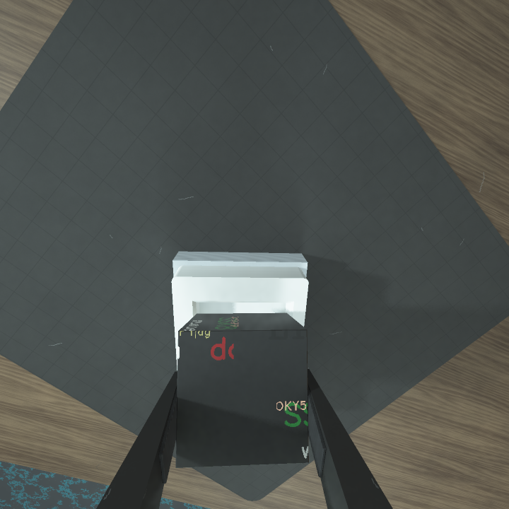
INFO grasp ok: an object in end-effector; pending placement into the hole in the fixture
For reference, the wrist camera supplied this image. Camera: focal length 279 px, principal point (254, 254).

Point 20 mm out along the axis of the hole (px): (242, 365)
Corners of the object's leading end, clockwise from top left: (196, 313), (286, 312), (287, 405), (195, 407)
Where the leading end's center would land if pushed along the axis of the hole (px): (241, 336)
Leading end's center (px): (242, 359)
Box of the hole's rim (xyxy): [195, 303, 290, 380]
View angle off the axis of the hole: 36°

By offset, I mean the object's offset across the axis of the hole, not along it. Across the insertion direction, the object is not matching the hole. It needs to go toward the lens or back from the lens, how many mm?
Back from the lens, 5.7 mm.

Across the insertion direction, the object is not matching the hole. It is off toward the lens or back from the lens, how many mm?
Toward the lens, 5.7 mm.

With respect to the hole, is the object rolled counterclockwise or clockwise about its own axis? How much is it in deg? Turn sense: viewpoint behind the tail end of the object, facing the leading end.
1° counterclockwise

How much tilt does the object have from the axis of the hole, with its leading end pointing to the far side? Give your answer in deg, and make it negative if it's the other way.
+22

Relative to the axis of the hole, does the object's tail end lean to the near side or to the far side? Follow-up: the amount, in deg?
22° to the near side
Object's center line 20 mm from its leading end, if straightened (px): (242, 385)
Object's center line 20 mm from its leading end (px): (242, 371)
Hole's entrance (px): (242, 344)
